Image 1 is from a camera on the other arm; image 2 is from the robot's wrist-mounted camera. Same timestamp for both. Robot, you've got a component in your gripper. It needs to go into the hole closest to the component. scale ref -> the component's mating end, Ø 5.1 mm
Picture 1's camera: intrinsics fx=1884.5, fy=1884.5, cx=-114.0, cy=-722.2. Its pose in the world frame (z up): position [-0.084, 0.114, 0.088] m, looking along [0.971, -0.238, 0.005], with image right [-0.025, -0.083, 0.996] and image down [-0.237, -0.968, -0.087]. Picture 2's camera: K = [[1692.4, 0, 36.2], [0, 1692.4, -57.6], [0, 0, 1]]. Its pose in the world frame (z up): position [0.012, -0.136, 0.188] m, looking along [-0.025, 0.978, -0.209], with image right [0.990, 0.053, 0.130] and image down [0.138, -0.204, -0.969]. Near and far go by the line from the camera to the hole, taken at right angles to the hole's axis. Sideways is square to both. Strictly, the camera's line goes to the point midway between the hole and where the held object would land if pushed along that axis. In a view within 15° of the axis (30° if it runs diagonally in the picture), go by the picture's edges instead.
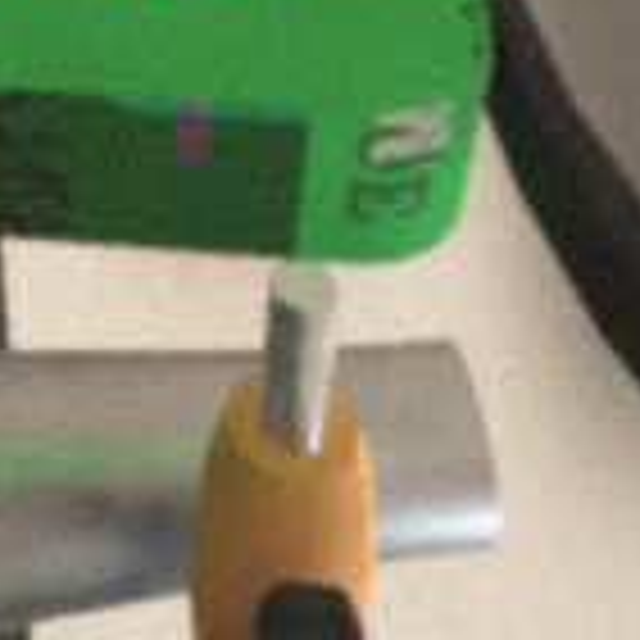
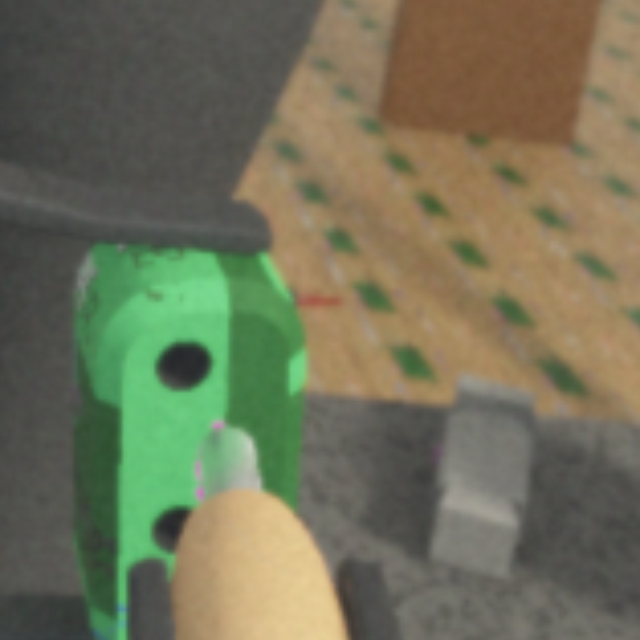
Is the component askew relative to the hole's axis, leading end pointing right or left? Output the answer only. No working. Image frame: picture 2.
Right
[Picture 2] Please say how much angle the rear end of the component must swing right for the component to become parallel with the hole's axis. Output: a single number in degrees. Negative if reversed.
7.3
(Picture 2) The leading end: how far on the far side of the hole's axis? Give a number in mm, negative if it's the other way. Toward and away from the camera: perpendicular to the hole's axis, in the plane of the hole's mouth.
1.9
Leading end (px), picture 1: (304, 284)
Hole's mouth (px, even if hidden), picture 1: (342, 182)
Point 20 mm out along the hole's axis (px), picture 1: (318, 373)
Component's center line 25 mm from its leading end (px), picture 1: (281, 543)
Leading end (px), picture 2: (225, 449)
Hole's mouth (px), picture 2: (184, 365)
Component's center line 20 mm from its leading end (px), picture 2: (249, 594)
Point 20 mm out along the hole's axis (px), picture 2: (231, 486)
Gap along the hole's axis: 12.3 mm
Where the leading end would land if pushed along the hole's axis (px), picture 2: (196, 378)
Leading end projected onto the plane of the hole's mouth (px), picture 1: (318, 164)
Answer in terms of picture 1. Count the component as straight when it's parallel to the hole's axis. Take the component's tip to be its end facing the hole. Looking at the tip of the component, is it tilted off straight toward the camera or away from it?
Away
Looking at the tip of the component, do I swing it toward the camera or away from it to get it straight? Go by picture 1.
Toward
